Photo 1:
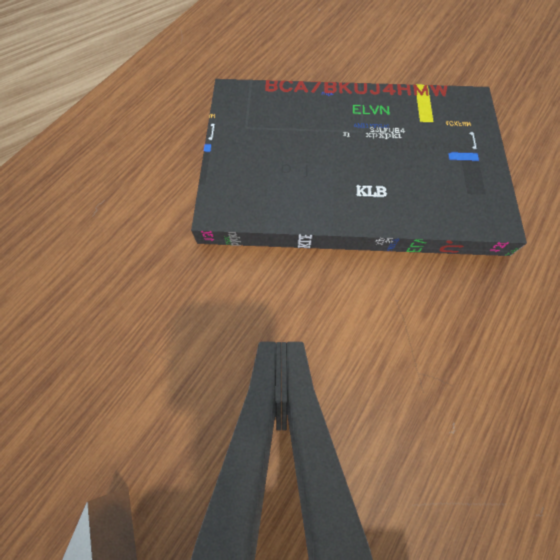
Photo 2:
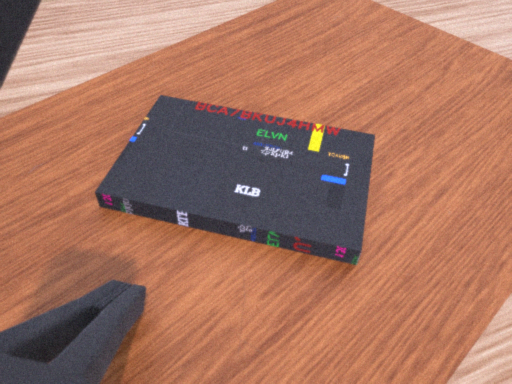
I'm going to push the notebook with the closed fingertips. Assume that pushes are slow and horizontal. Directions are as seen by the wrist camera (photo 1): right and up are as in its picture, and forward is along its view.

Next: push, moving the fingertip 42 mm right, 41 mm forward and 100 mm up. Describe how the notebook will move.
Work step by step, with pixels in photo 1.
The push goes from (281, 355) to (363, 142).
In photo 1, it goes mostly up.
The center of mass is at (351, 160).
The push's line passes through the center of mass.
Pushing up, through the center of mass, slides it with almost no turn.
Answer: It slides along with almost no turn.

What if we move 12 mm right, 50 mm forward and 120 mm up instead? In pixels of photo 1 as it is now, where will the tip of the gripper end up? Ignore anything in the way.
(303, 110)

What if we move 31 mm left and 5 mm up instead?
(203, 343)
